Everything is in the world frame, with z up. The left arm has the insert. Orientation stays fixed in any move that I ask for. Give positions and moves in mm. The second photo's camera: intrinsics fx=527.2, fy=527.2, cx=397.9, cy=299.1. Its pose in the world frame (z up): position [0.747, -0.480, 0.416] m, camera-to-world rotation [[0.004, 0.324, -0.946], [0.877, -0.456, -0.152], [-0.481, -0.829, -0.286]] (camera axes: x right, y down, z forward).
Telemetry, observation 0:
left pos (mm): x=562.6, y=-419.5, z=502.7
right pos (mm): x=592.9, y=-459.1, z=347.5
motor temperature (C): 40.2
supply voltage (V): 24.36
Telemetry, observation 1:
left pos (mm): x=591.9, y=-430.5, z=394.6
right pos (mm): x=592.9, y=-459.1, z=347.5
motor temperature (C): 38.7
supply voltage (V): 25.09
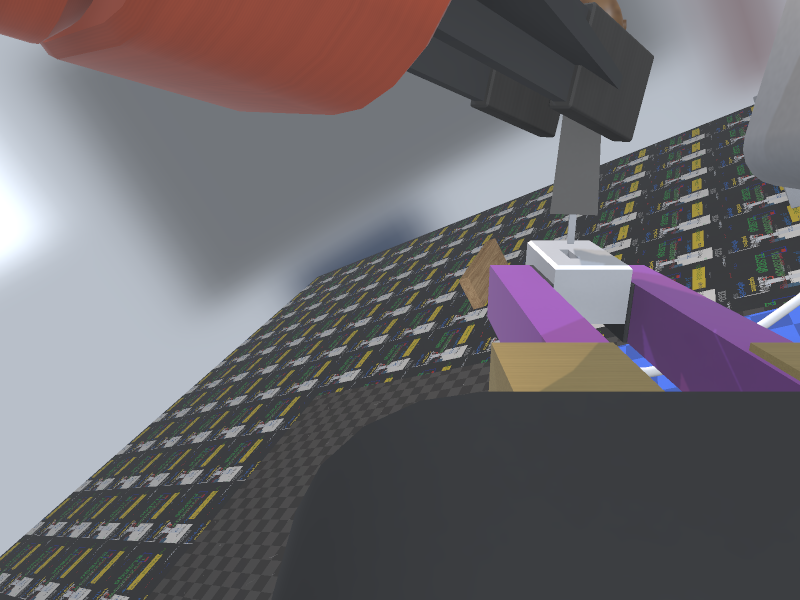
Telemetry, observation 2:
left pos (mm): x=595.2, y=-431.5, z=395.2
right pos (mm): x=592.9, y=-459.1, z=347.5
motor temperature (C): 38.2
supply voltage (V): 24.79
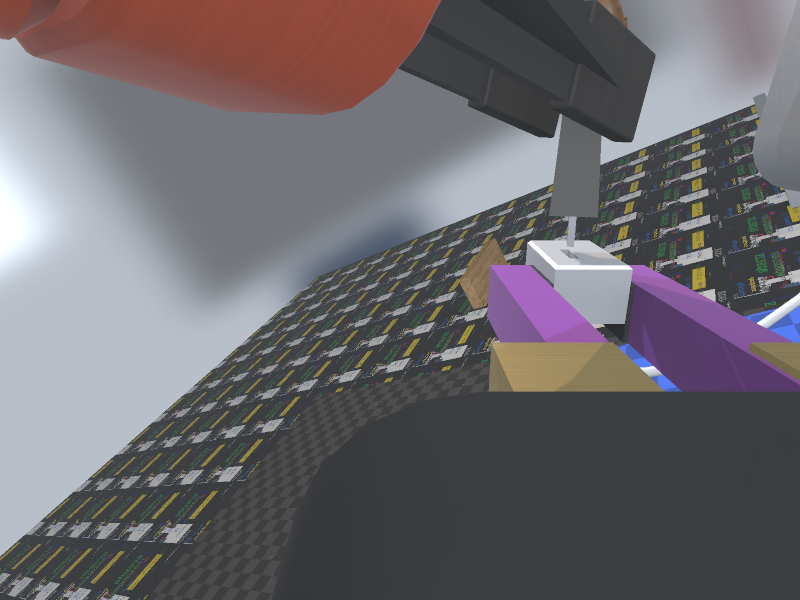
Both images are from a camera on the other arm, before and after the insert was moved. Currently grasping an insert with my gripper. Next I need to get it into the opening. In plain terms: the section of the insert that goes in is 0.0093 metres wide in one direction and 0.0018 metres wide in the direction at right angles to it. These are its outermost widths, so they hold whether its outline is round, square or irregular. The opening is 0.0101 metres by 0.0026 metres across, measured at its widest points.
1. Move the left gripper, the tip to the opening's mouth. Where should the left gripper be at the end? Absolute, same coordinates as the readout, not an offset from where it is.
x=595.2, y=-432.9, z=392.7
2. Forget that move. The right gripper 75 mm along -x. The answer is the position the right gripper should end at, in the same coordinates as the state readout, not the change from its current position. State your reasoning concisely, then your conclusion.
Now at x=592.9, y=-459.1, z=347.5
Move by x=-75.0, y=0.0, z=0.0
x: 592.9 - 75.0 = 517.9
y: -459.1 + 0.0 = -459.1
z: 347.5 + 0.0 = 347.5
Final answer: x=517.9, y=-459.1, z=347.5
